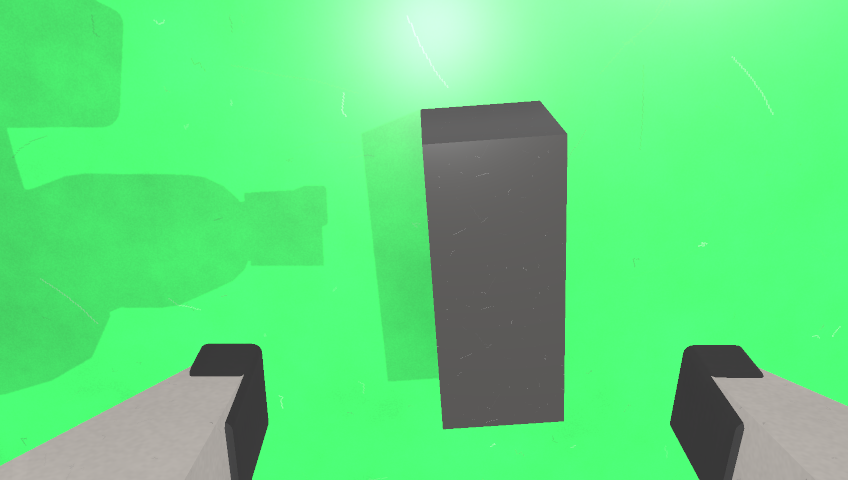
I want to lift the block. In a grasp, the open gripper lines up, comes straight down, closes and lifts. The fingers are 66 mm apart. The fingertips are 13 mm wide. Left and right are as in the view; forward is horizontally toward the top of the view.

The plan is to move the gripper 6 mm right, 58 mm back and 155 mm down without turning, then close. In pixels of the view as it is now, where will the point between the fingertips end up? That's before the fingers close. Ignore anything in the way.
(452, 280)

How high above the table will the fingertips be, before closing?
38 mm

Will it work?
No
